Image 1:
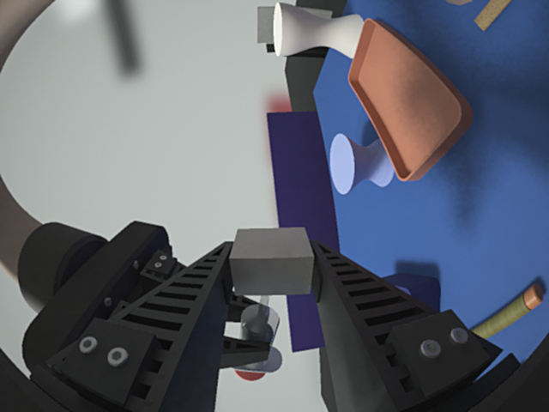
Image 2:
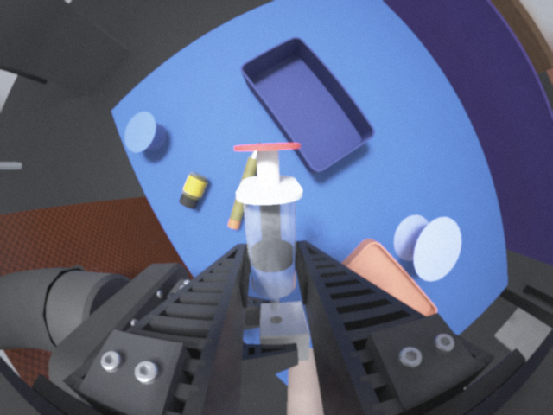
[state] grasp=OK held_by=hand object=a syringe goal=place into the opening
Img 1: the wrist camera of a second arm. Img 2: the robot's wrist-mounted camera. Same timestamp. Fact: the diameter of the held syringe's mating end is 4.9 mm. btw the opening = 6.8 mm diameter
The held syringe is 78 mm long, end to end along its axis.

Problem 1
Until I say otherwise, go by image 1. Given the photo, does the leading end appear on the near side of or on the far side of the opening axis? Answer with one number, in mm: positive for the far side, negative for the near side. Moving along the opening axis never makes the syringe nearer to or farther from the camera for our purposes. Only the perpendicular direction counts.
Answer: -0.1

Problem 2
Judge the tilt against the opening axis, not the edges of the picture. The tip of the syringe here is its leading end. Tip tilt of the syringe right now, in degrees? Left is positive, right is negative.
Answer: -10°

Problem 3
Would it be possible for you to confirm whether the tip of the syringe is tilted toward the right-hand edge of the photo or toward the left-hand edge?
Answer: It is tilted toward the right-hand edge.

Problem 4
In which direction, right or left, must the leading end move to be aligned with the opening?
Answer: right
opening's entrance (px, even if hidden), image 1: (268, 283)
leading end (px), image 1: (265, 297)
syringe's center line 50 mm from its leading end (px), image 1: (254, 349)
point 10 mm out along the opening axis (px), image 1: (268, 298)
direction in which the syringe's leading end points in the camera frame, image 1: [0.16, -0.92, -0.35]
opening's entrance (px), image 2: (275, 319)
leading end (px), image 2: (275, 308)
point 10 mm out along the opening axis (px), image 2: (275, 304)
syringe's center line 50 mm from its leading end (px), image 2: (270, 216)
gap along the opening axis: 8.7 mm
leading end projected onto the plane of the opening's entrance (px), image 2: (275, 321)
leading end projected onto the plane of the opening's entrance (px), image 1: (264, 283)

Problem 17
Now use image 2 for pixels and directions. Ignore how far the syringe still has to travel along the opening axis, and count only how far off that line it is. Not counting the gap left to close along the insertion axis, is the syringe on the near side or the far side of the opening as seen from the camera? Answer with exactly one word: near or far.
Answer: near

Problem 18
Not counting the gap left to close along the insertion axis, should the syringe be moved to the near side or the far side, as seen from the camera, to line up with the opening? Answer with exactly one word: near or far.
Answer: far
